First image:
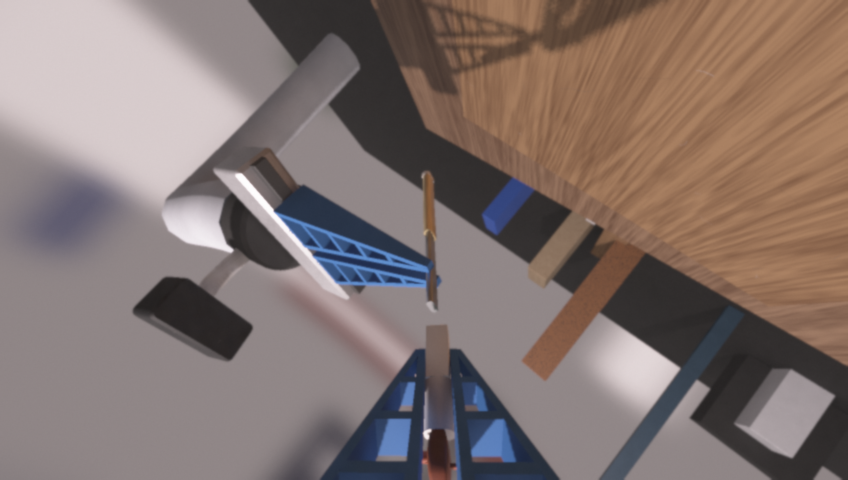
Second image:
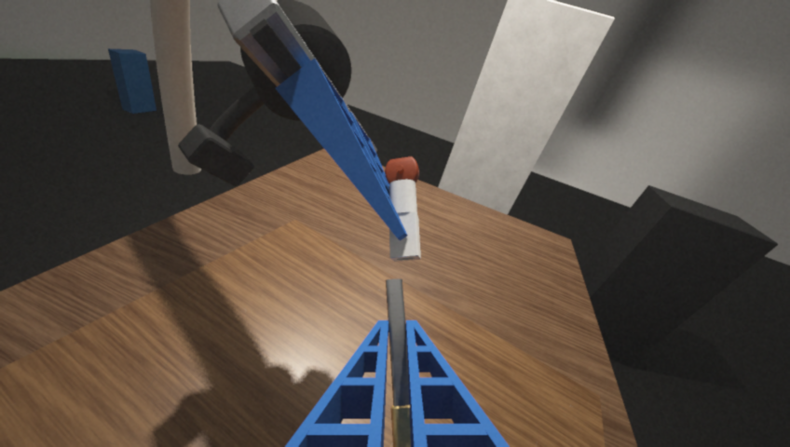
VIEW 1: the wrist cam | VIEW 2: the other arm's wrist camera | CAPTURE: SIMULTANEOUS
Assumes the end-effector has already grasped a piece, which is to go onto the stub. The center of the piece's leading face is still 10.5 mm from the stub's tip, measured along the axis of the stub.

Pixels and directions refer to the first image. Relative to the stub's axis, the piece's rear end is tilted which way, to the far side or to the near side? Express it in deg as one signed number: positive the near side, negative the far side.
-3

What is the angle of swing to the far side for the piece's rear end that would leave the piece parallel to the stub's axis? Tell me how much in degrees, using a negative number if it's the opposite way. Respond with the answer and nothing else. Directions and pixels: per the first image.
-3

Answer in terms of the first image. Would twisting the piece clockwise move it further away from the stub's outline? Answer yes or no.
Yes

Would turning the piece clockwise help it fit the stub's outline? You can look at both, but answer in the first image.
No.

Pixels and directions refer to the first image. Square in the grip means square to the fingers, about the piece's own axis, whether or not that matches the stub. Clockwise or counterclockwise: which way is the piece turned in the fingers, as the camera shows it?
counterclockwise

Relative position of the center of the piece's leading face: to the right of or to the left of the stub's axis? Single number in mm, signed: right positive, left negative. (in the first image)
2

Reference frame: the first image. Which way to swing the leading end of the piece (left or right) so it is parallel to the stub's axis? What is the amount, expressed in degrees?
Left, 2 degrees

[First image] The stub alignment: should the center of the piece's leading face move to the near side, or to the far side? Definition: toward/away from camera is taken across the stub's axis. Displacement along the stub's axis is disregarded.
Near side

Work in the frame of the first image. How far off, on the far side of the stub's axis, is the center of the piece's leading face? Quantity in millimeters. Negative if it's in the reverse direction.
7
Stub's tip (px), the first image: [432, 307]
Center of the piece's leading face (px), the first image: [438, 333]
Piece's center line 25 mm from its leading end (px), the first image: [438, 386]
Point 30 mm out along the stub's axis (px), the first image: [434, 364]
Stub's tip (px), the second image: [393, 279]
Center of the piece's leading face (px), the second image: [405, 258]
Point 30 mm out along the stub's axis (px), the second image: [389, 225]
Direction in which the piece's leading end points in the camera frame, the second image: [0.03, 0.95, -0.31]
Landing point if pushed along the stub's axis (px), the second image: [407, 278]
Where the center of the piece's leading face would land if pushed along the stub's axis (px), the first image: [437, 315]
